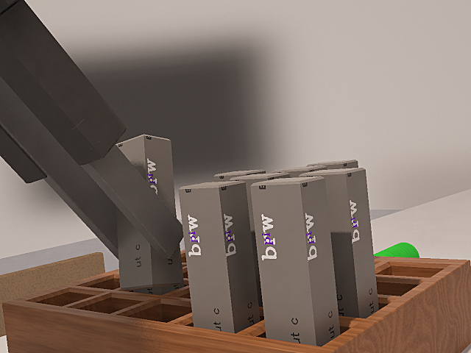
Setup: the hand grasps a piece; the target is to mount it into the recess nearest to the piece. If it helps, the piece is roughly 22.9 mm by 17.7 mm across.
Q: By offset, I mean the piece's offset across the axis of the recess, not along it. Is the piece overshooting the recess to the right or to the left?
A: left

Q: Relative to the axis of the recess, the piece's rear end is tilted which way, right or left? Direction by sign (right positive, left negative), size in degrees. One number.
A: 3

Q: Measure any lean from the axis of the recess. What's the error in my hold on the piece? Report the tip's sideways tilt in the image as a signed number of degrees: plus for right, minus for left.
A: -3°

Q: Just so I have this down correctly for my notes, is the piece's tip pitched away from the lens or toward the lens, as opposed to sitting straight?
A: Toward
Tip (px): (150, 287)
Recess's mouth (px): (163, 309)
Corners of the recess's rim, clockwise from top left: (121, 314), (160, 299), (205, 305), (166, 320)
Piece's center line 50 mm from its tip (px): (144, 183)
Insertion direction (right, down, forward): [0.11, 0.99, 0.06]
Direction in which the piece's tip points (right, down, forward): [0.09, 0.98, -0.20]
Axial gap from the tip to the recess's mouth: 11.2 mm
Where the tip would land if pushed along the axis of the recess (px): (153, 310)
